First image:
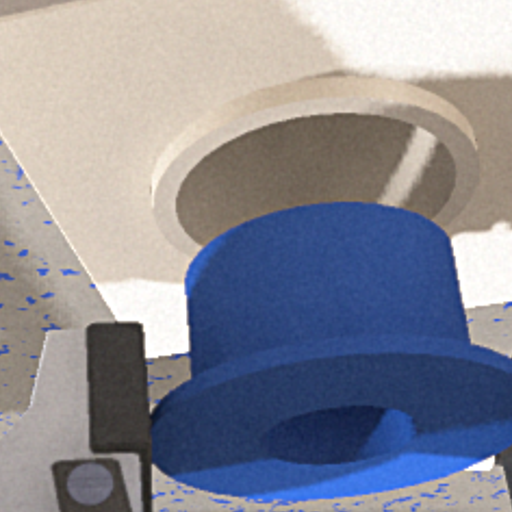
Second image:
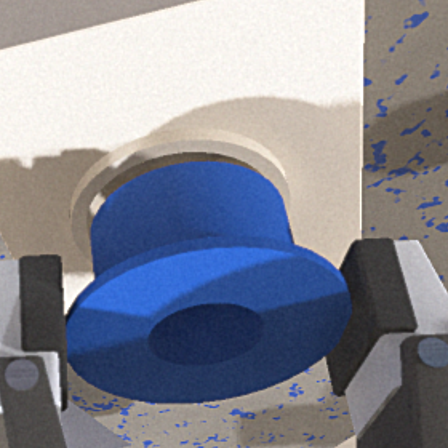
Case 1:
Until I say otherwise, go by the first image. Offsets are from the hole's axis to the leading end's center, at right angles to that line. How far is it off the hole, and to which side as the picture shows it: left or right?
0.8 mm to the left
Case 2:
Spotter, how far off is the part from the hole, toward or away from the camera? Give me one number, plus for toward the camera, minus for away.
-5.9 mm
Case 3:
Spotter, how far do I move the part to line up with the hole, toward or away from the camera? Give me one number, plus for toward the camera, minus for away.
+5.9 mm
